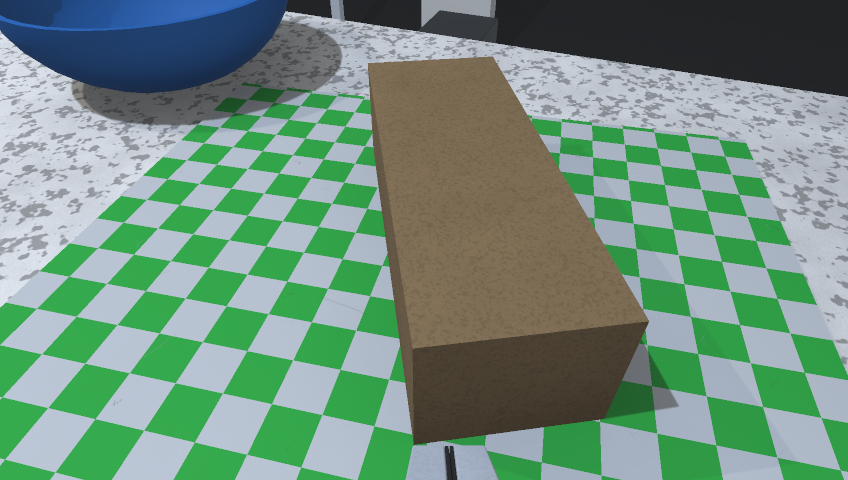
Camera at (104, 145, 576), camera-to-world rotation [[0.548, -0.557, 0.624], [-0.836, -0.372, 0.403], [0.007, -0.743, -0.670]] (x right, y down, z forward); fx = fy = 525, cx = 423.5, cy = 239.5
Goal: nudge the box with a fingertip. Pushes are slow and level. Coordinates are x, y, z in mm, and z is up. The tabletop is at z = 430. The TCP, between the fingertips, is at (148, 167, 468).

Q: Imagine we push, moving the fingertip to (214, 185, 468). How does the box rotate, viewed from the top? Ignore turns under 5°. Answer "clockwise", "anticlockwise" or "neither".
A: anticlockwise

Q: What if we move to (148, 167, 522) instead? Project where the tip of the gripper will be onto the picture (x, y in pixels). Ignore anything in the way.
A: (464, 293)

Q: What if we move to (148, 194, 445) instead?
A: (355, 452)

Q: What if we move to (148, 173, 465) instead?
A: (422, 459)
